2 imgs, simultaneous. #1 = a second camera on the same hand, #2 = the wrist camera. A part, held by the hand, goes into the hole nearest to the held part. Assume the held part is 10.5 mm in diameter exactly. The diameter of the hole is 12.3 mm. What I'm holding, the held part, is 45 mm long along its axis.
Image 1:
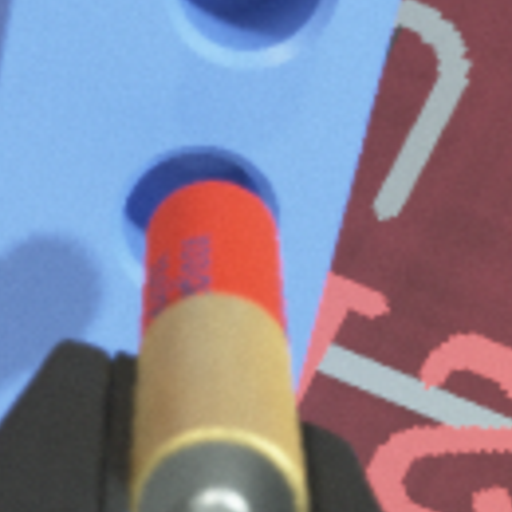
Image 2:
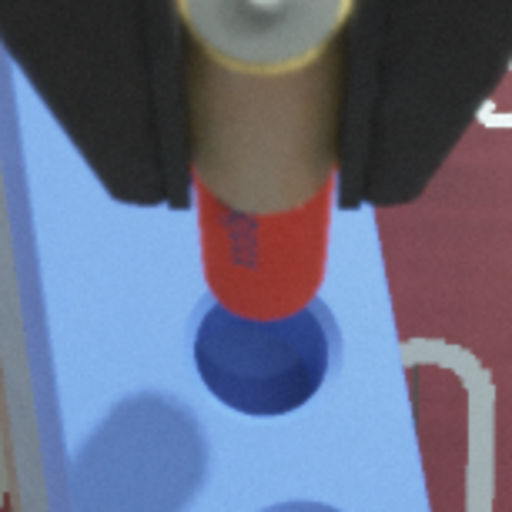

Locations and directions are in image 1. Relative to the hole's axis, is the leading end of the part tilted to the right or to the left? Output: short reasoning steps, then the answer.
Leading end at [212, 242]
30 mm back along its center line: [215, 409]
If it were straight, that would be at [273, 425]
The difference has a component of 50.0 px to the left
At about 15.28 px/mm, that's 50.0 / 15.28 = 3.3 mm
Its rear end leans asin(3.3 / 30) = 6° that way, so its leading end points to the right
=> Right
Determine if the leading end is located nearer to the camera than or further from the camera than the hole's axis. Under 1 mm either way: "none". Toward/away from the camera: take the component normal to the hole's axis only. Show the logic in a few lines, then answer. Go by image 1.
Image 1: leading end at [212, 242], hole at [195, 225]
Image 2: leading end at [264, 263], hole at [263, 347]
Let g be the gap along the axis, d the offset away from image 1's camera, and s the offset to the right in image 1
s ≈ 0.9 mm
In image 1 it looks 1.7 mm out along the axis: 0.41 g + 0.91 d - 0.01 s = 1.7
In image 2 it looks 6.6 mm out along the axis: 0.35 g - 0.47 d + 0.81 s = 6.6
Solving: g = 12.0 mm, d = -3.5 mm
=> Nearer
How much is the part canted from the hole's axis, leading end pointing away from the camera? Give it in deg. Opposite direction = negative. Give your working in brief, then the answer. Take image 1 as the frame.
If it were straight, the part would be seen about 25° from end-on
It's seen about 21° from end-on
Its rear end leans 25 - 21 = 4° nearer to the camera, so its leading end points further from the camera
=> +4
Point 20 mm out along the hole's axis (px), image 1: [228, 328]
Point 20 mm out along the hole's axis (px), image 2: [297, 265]
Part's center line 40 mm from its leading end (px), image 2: [264, 24]
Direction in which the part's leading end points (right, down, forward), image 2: [0.00, 0.24, 0.97]
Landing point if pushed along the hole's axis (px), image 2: [246, 312]
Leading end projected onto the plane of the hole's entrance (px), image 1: [192, 185]
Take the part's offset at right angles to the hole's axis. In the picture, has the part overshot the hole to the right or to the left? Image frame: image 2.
It has overshot to the left.
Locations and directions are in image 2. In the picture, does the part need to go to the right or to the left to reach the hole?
It needs to go to the right.
